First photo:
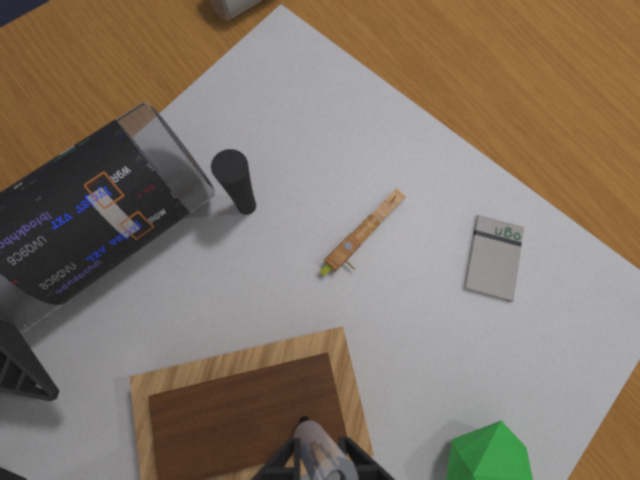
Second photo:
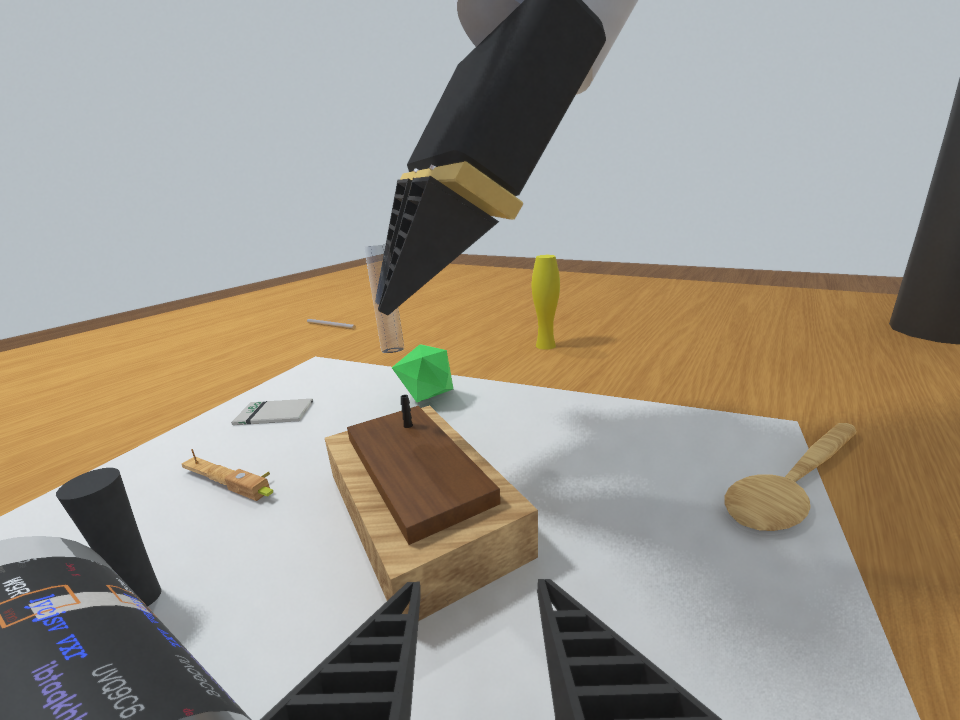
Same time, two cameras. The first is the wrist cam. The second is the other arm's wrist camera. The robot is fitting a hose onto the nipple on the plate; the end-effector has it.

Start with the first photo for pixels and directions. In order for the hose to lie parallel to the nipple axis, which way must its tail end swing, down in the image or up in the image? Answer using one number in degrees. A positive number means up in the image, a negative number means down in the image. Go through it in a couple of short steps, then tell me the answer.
Leading end at (309, 437)
30 mm back along its center line: (324, 463)
If it were straight, that would be at (309, 464)
The difference has a component of 1.0 px up in the image
At about 4.39 px/mm, that's 1.0 / 4.39 = 0.2 mm
Its tail end leans asin(0.2 / 30) = 0° that way
Answer: 0
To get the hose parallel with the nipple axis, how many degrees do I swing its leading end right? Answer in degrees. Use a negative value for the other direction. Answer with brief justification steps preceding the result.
Leading end at (309, 437)
30 mm back along its center line: (324, 463)
If it were straight, that would be at (309, 464)
The difference has a component of 15.1 px right
At about 3.96 px/mm, that's 15.1 / 3.96 = 3.8 mm
Its tail end leans asin(3.8 / 30) = 7° that way, so its leading end points left
Answer: 7
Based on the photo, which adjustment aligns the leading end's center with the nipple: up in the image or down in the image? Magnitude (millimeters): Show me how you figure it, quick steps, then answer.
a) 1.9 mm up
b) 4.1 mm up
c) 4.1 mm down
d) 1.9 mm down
Leading end at (309, 437), nipple at (304, 429)
Gap along the axis ≈ 22.0 mm
Pushed straight on, it lands at (308, 423)
Its miss has a component of 5.5 px up in the image
Scale that way ≈ 2.87 px/mm
Offset = 5.5 / 2.87 = 1.9 mm
Answer: d
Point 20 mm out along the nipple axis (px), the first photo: (304, 442)
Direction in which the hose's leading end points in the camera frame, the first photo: [-0.16, 0.26, 0.95]
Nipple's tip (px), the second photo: (404, 396)
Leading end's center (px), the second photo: (393, 350)
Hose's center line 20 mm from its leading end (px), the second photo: (385, 304)
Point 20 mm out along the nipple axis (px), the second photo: (398, 355)
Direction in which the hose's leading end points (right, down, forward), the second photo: [0.10, 0.96, 0.27]
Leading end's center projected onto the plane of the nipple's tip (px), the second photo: (399, 395)
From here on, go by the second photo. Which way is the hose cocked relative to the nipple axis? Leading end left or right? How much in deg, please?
1 degree right
